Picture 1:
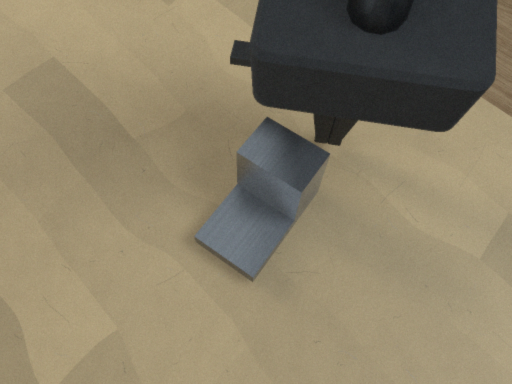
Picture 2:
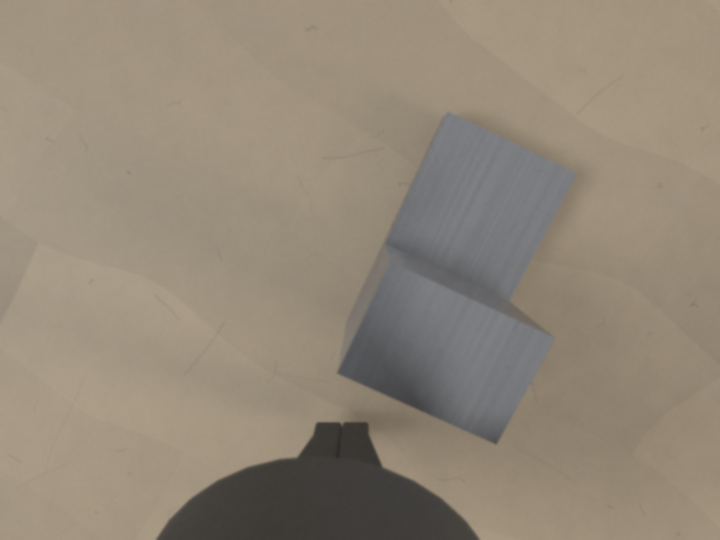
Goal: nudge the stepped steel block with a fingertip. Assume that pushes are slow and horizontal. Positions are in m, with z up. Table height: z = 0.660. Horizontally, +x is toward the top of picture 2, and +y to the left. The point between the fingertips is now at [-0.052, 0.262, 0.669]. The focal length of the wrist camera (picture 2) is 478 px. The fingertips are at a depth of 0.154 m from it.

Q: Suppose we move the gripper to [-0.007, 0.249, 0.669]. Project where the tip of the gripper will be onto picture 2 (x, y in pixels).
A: [383, 302]

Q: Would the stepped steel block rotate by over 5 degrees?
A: Yes
